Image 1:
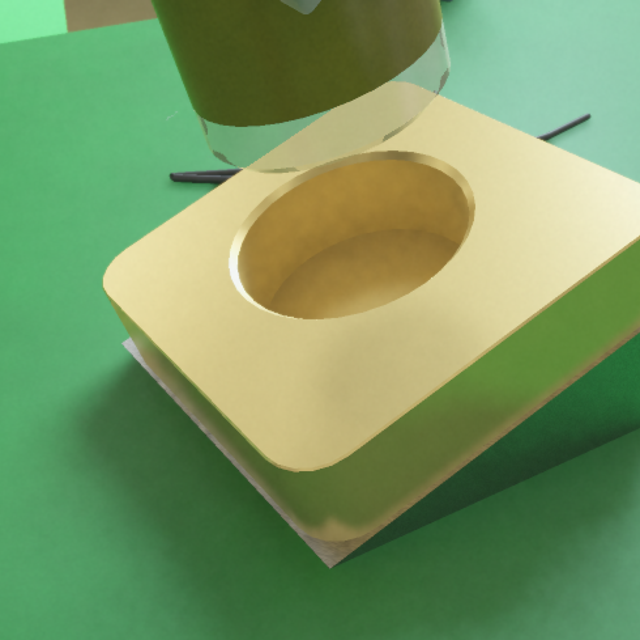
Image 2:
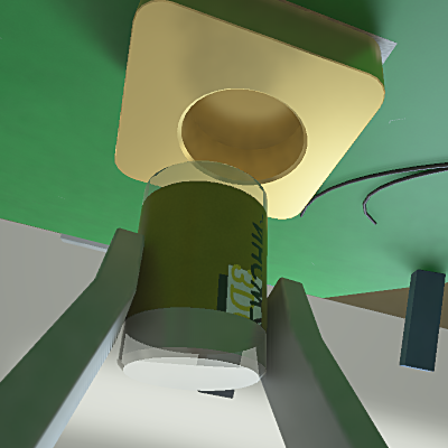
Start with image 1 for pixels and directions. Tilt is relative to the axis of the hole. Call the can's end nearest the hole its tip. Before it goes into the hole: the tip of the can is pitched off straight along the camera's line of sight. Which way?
Toward the lens
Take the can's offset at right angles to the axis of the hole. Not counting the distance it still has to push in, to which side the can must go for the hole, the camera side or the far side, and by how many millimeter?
To the far side, 10.6 mm.
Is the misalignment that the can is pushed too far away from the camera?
No
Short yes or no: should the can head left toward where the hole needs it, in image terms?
Yes
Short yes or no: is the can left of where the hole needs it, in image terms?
No
